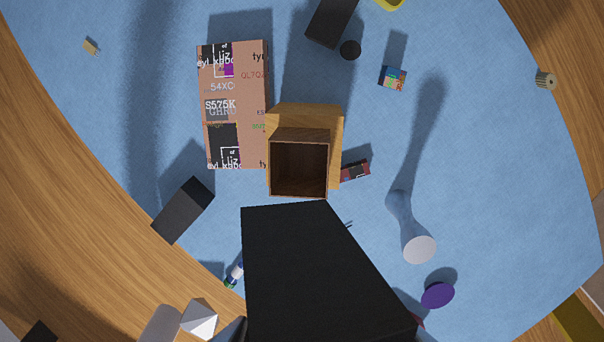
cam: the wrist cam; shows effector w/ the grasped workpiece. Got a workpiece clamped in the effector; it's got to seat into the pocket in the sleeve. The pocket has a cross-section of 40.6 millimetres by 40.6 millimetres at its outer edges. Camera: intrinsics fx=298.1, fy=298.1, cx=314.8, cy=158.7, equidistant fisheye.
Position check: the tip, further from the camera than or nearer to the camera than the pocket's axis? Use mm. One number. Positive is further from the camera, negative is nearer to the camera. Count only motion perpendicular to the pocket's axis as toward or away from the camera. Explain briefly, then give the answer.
Tip at [285, 240], pocket at [298, 170]
Gap along the axis ≈ 82.1 mm
Pushed straight in, it lands at [300, 176]
Its miss has a component of 4.7 px further from the camera
Scale that way ≈ 1.3 px/mm
Offset = 4.7 / 1.3 = 3.6 mm
Final answer: 3.6

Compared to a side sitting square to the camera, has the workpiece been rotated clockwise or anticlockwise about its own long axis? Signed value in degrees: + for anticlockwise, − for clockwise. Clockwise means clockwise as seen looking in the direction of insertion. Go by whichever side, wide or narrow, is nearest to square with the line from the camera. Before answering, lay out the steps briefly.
Across its tip, its midline runs from [244, 244] to [325, 235]
Square to the camera, that would run from [246, 251] to [324, 228]
So it's rolled about 12° clockwise
Final answer: -12

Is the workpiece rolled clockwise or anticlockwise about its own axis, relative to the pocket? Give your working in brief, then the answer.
Across its tip, its midline runs from [244, 244] to [325, 235]
Matched to the pocket, that would run from [244, 243] to [325, 236]
So it's rolled about 2° anticlockwise
Final answer: Anticlockwise

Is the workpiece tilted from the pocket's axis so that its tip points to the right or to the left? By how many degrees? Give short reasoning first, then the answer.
Tip at [285, 240]
50 mm back along its center line: [310, 314]
If it were straight, that would be at [267, 320]
The difference has a component of 39.9 px to the right
At about 3.05 px/mm, that's 39.9 / 3.05 = 13.1 mm
Its tail end leans asin(13.1 / 50) = 15° that way, so its tip points to the left
Final answer: 15° left

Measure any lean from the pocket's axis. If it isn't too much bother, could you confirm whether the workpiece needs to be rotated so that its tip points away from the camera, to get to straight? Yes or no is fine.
No

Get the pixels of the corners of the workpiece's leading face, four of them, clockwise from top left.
[240, 206], [325, 198], [324, 267], [249, 276]

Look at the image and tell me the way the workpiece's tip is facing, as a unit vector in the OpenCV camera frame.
[-0.24, -0.26, 0.94]

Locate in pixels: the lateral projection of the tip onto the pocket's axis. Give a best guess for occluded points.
[282, 232]
